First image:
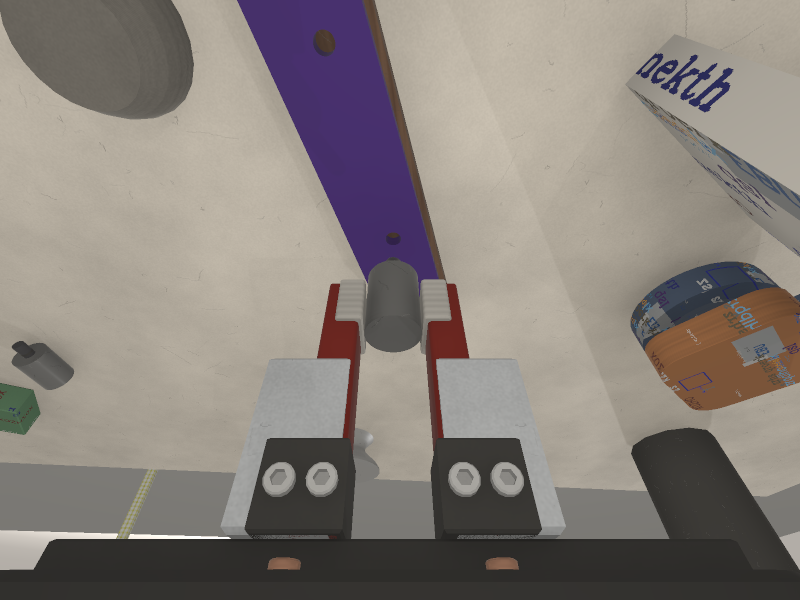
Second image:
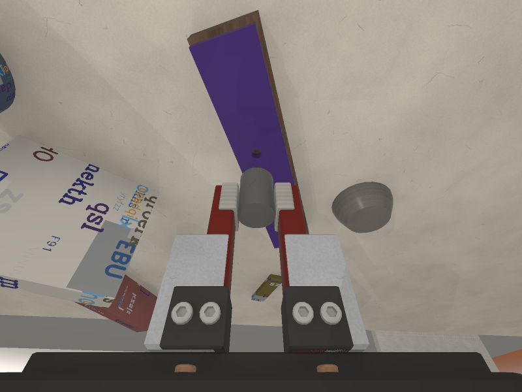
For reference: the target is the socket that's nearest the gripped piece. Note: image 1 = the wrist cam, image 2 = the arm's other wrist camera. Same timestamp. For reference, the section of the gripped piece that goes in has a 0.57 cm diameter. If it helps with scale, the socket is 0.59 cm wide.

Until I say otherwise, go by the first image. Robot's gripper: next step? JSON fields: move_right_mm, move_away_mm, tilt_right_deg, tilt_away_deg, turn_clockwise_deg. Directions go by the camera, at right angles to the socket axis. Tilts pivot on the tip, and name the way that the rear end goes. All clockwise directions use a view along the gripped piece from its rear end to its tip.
{"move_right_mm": 0.1, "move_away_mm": 0.0, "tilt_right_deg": 0, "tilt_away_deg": 0, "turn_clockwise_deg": 0}

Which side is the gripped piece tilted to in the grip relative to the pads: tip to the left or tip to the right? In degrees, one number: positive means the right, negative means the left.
0.0
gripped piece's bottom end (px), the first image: (393,263)
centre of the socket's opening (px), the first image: (393,238)
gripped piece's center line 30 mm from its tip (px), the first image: (393,327)
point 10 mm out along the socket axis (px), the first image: (393,255)
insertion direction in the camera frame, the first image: [0.00, -0.70, 0.71]
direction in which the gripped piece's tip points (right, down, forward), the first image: [0.00, -0.70, 0.71]
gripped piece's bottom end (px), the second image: (256,169)
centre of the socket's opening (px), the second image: (256,154)
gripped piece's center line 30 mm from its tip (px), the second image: (256,211)
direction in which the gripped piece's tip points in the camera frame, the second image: [0.00, -0.70, 0.72]
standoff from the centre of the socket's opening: 15 mm
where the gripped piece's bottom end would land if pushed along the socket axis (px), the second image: (256,154)
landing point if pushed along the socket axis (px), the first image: (393,238)
